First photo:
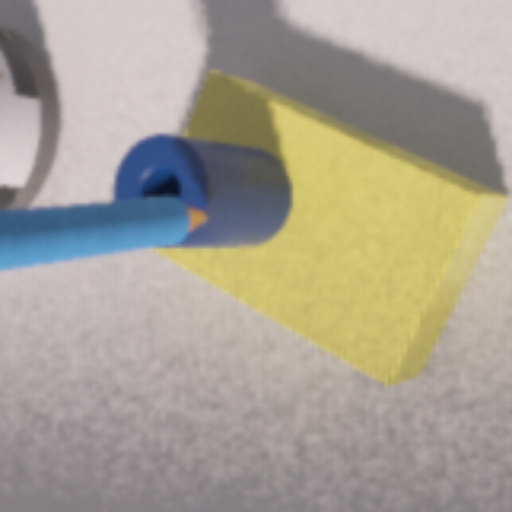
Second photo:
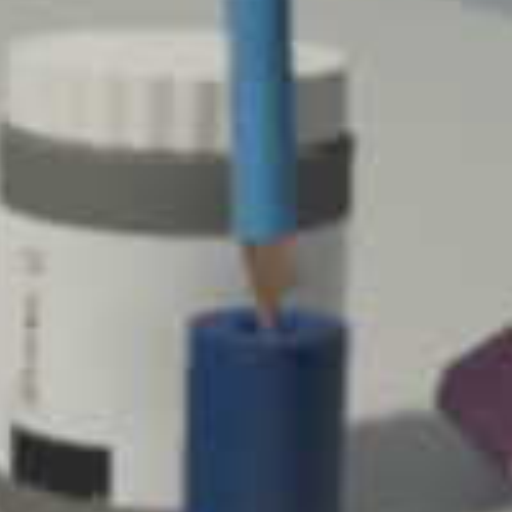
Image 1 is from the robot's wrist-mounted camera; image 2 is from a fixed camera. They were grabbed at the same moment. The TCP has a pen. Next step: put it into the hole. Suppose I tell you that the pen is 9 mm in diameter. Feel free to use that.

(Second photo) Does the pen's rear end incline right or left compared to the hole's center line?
Left
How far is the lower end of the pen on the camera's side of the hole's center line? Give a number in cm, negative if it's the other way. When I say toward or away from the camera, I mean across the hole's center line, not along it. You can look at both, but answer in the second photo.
+1.38
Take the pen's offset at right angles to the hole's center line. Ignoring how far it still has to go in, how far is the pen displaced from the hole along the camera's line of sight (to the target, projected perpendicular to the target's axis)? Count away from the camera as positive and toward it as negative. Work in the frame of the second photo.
-13.8 mm
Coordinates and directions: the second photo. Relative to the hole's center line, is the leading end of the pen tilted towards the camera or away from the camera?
Away
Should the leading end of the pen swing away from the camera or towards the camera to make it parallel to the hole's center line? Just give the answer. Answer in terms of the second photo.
Towards
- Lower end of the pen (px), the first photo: (208, 215)
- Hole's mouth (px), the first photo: (159, 191)
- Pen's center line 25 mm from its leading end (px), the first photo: (138, 224)
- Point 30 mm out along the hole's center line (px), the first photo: (70, 184)
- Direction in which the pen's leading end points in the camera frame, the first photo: [0.55, -0.12, 0.83]
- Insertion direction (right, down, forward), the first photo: [0.55, -0.04, 0.83]
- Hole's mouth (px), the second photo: (268, 325)
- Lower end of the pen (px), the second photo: (269, 334)
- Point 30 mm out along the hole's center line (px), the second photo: (277, 119)
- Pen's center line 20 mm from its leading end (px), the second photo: (264, 194)
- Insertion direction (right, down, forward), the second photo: [-0.03, 0.98, 0.19]
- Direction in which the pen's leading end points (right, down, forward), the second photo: [0.05, 0.97, 0.22]
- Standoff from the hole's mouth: 0.19 cm
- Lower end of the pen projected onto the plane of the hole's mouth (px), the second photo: (268, 348)
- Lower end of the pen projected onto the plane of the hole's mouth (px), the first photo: (213, 216)
